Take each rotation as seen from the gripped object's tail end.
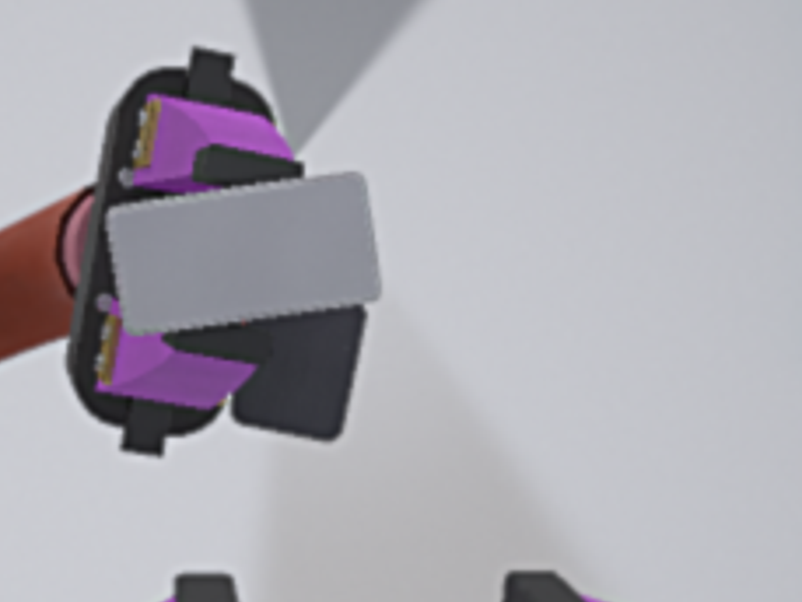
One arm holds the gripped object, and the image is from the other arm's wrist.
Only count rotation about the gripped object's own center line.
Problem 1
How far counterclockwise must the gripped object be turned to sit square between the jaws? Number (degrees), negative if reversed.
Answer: 19.1
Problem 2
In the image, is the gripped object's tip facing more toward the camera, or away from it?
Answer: Toward
